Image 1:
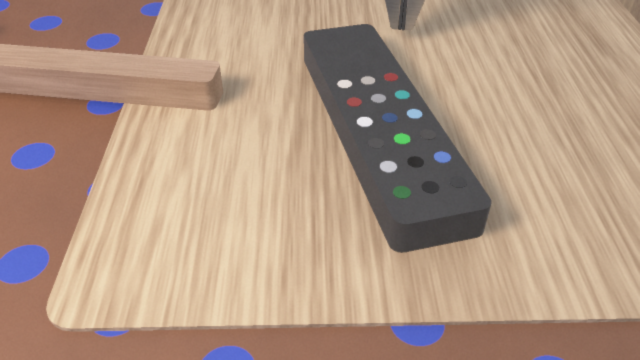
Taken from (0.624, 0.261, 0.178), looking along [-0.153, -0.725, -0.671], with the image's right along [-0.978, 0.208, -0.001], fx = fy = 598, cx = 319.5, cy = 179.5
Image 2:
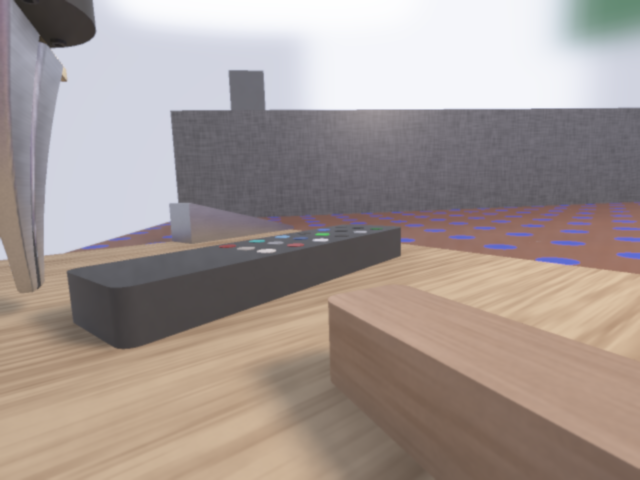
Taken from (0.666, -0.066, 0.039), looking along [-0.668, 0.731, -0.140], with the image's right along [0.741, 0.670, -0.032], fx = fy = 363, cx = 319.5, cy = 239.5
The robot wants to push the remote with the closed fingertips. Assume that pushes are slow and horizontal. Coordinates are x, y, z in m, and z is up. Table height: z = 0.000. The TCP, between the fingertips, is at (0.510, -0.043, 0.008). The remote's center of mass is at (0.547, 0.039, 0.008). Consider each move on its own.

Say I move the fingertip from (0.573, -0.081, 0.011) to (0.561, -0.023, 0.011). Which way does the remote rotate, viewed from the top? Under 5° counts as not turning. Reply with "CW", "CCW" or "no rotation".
no rotation

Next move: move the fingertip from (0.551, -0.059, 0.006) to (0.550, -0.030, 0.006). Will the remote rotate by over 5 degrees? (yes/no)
no

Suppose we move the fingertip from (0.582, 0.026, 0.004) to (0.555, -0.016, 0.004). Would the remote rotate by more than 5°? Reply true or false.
true

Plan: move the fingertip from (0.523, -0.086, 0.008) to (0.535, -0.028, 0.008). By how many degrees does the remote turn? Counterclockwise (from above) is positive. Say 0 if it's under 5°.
0

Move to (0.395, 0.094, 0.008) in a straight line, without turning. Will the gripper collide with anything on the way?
Yes.

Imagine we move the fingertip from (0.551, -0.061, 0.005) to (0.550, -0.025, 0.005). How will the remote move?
It slides along with almost no turn.

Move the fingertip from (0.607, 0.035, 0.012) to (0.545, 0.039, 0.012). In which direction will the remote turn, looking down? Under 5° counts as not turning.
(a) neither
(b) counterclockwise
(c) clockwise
a
